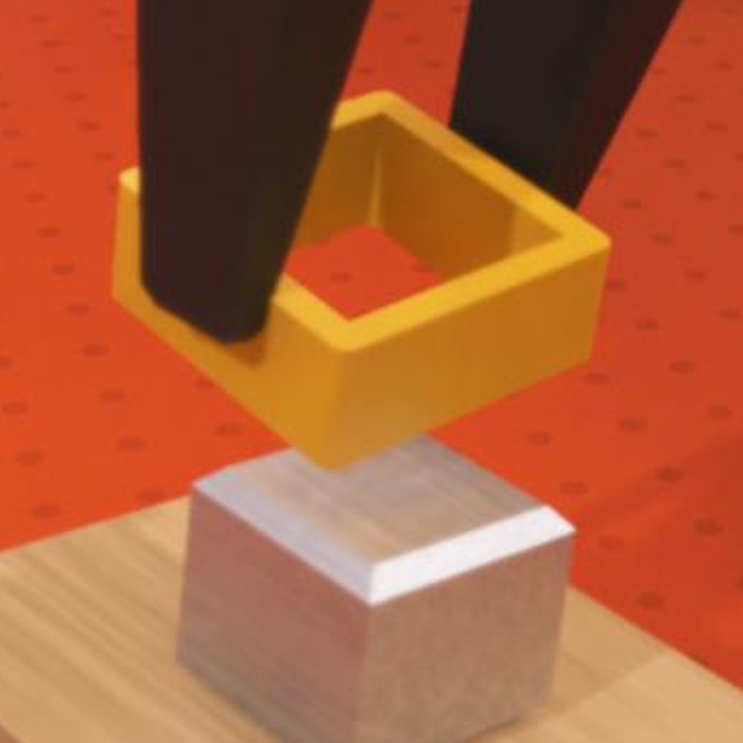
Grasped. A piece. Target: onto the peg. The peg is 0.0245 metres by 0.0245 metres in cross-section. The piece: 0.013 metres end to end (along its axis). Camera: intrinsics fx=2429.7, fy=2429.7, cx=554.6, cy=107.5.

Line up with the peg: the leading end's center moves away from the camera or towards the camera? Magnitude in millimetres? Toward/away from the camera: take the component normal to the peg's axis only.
Towards, 18 mm
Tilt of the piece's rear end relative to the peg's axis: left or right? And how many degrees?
Right, 1 degree
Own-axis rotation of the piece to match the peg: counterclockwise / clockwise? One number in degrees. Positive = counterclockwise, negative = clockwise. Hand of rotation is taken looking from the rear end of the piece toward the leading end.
-1
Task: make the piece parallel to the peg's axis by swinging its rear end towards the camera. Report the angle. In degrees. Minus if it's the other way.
-11
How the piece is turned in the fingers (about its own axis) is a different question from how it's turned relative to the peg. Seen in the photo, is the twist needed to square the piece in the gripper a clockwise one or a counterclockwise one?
It's a counterclockwise twist.
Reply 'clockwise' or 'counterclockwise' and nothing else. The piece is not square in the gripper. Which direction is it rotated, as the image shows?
clockwise
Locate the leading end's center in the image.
(351, 325)
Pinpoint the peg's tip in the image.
(386, 487)
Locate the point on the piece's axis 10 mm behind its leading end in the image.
(363, 238)
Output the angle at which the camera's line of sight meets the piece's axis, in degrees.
56 degrees
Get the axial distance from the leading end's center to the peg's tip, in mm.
7 mm
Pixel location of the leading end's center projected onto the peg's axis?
(395, 412)
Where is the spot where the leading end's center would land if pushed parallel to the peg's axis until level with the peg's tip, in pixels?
(343, 395)
